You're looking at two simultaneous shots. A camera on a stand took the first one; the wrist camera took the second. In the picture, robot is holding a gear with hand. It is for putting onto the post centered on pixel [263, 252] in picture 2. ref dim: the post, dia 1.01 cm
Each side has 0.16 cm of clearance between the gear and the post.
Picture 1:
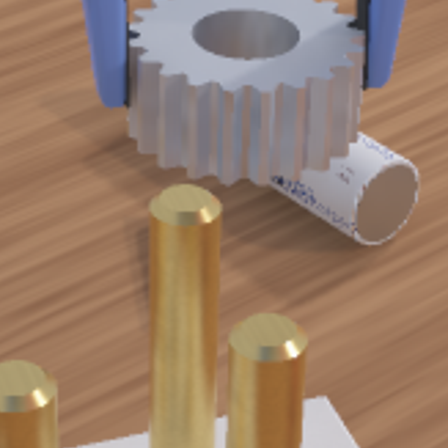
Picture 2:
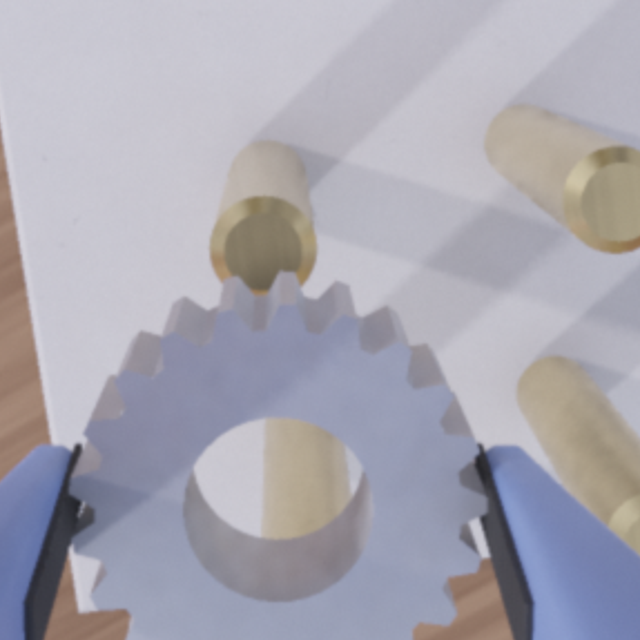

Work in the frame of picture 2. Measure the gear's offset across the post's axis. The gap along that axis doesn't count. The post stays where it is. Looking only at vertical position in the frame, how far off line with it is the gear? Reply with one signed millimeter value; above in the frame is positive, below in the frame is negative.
-12 mm
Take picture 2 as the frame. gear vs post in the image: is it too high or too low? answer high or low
low
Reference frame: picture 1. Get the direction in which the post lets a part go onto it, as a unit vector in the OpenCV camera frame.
[-0.06, 0.82, 0.57]
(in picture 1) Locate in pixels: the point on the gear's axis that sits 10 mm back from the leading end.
[245, 53]
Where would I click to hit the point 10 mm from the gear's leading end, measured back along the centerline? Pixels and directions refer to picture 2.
[278, 498]
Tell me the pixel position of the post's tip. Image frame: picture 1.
[268, 329]
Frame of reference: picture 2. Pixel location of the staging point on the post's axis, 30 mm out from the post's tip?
[259, 320]
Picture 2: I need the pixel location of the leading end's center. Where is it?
[278, 456]
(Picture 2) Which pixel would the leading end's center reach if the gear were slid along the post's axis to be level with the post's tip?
[278, 382]
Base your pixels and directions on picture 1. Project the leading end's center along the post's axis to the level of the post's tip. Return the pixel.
[238, 277]
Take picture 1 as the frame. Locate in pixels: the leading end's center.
[243, 124]
